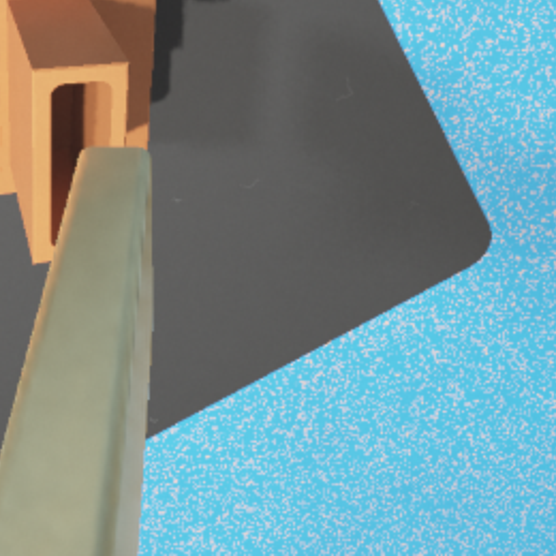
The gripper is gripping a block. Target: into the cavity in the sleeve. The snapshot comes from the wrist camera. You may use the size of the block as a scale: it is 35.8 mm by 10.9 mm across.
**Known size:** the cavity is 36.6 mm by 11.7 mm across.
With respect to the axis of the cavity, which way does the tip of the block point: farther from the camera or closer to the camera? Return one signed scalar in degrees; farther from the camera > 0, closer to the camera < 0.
7
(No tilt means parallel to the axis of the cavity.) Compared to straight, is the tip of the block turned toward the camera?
No
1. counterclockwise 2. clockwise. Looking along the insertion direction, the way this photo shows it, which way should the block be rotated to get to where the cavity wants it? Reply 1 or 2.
2
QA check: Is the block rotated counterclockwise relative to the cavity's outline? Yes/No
Yes
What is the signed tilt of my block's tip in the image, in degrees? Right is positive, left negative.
18°
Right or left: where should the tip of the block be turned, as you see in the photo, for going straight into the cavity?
left
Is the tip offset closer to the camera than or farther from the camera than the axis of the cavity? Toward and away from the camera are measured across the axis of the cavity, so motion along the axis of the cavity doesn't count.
Closer
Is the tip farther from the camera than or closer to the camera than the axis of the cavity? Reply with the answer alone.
Closer
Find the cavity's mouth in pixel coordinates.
(80, 167)
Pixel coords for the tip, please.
(117, 245)
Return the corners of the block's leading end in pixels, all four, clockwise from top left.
(78, 146), (151, 146), (152, 334), (87, 334)
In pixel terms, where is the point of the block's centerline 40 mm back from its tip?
(85, 474)
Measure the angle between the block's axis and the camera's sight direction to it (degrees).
37°
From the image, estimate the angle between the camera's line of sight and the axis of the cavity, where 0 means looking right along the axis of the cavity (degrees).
34°
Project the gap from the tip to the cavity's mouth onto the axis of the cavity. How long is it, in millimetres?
29 mm
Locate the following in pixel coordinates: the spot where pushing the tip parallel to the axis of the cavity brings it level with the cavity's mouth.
(80, 151)
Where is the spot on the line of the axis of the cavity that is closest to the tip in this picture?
(117, 263)
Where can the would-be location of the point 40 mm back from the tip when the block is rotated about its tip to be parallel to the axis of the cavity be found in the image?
(205, 464)
